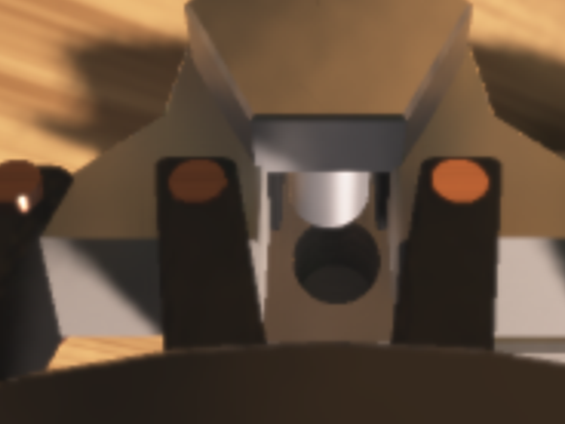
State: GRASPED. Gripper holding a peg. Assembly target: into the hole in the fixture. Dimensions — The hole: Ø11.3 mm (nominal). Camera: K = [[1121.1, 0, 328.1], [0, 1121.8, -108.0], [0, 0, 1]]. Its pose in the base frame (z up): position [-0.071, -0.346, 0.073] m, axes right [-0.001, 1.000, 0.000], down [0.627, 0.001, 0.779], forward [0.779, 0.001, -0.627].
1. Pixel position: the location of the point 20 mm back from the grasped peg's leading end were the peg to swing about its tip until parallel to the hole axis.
[328, 103]
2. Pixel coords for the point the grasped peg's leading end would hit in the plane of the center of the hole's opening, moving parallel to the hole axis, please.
[328, 260]
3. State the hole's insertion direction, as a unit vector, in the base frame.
[1.00, 0.00, 0.00]
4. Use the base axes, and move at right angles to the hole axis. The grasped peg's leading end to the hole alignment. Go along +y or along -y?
+y
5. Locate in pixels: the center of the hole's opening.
[336, 260]
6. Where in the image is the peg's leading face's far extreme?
[329, 151]
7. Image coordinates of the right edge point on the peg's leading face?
[368, 189]
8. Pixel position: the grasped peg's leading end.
[328, 188]
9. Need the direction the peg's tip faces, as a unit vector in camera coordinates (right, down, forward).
[0.00, 0.63, 0.78]
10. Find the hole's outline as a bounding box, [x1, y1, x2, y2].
[292, 218, 380, 304]
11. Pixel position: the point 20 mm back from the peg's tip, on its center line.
[328, 103]
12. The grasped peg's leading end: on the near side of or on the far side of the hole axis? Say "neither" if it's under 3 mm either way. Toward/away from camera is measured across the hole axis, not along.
neither
